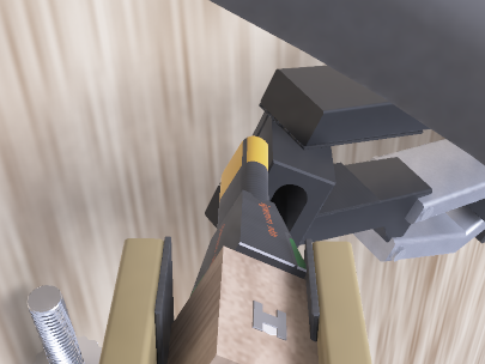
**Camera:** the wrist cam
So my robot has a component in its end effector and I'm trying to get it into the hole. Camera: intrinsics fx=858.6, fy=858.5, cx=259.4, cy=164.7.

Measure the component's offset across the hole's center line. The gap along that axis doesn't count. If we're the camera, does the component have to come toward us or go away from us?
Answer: away from us
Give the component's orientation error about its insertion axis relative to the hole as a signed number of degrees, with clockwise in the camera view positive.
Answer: 4°
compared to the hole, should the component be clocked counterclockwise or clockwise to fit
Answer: counterclockwise
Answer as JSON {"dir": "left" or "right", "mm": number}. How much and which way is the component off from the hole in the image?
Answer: {"dir": "left", "mm": 7.0}
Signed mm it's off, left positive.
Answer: 7.0 mm
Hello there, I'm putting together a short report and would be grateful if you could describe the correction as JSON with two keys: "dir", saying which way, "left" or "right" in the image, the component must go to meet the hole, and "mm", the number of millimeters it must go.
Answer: {"dir": "right", "mm": 7.0}
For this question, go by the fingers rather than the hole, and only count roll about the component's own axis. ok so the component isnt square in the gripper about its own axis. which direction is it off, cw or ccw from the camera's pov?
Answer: cw
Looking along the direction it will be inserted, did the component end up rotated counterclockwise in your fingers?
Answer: No
